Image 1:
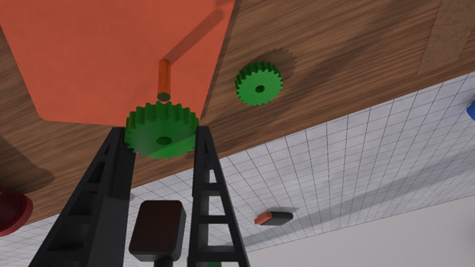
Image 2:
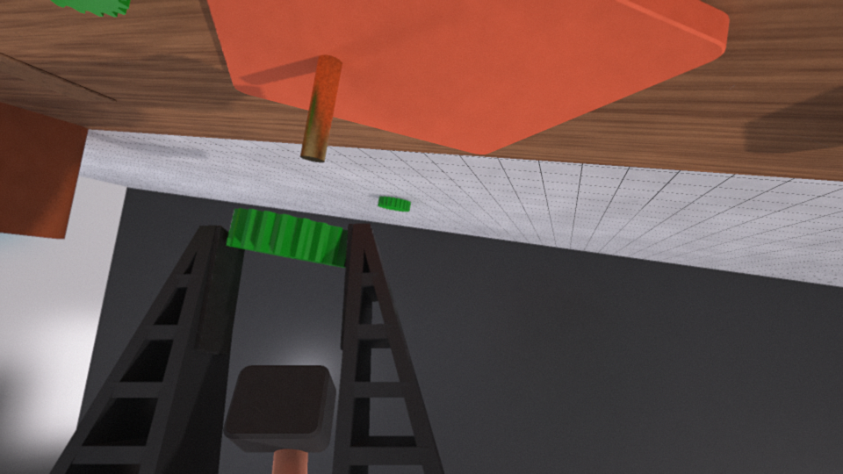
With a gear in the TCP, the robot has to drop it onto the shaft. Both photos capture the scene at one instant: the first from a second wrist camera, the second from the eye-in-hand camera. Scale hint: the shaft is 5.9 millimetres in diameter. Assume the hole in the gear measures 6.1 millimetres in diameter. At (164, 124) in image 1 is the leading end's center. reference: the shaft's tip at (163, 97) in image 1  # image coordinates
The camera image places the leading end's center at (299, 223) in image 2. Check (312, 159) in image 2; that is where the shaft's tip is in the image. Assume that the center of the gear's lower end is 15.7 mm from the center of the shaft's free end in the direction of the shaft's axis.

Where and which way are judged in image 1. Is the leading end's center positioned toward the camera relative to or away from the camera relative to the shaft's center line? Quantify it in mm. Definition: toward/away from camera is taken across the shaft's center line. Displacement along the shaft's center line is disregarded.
away, 0.5 mm
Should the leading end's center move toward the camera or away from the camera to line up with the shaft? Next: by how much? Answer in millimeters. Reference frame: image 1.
toward, 0.5 mm
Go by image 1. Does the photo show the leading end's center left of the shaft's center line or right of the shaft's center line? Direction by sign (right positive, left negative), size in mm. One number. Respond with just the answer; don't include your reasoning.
+0.3
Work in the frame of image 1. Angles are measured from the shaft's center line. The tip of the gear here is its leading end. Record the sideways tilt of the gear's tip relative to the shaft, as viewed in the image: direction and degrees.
Left, 2°
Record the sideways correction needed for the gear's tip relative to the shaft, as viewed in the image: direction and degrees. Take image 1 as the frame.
Right, 2°
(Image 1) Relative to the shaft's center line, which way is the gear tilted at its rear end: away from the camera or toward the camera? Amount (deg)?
away, 3°
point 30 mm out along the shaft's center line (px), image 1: (162, 152)
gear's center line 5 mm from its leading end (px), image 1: (164, 134)
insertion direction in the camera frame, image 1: [-0.16, -0.78, 0.60]
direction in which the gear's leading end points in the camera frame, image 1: [-0.18, -0.82, 0.55]
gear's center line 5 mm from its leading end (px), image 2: (294, 244)
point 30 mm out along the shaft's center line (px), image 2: (289, 283)
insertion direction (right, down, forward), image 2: [0.16, -0.98, 0.06]
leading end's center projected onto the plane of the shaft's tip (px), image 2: (311, 158)
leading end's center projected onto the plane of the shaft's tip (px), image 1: (164, 97)
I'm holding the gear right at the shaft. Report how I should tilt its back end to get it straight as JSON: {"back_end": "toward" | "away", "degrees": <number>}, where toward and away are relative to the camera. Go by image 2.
{"back_end": "away", "degrees": 3}
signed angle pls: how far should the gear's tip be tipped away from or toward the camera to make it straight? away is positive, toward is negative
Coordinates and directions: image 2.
-3°
